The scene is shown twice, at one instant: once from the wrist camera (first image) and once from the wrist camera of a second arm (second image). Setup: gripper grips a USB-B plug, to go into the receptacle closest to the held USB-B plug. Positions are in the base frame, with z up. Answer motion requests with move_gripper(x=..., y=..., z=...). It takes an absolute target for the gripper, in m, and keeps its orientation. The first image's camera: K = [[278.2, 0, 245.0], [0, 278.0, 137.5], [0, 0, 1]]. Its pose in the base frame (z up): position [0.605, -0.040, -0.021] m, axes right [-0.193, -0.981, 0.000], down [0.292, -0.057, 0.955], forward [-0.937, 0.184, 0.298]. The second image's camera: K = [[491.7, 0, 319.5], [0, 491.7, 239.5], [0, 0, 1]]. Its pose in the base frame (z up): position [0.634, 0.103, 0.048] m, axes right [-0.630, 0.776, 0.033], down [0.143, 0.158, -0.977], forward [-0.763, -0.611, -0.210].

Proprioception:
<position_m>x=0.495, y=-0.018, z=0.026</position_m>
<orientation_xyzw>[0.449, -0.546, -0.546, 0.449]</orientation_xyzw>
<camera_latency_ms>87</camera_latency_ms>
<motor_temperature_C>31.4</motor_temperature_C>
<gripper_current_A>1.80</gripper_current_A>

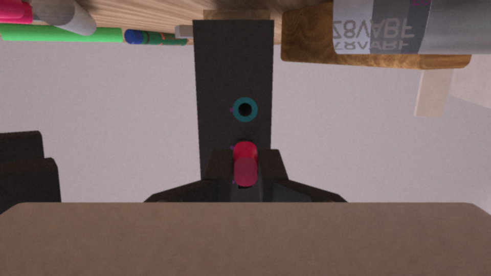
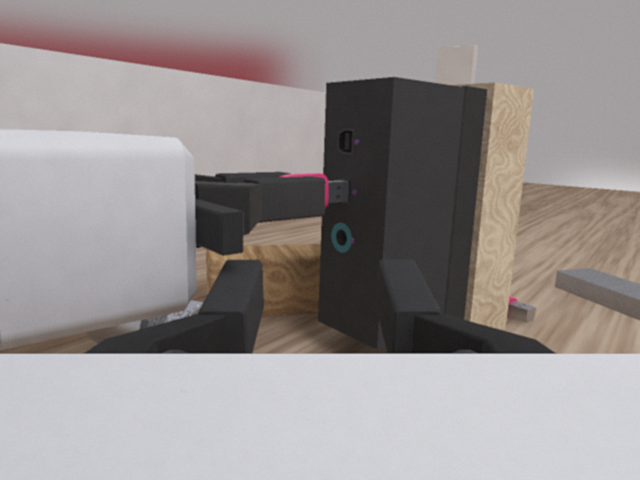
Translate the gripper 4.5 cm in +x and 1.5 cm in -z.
move_gripper(x=0.540, y=-0.018, z=0.011)
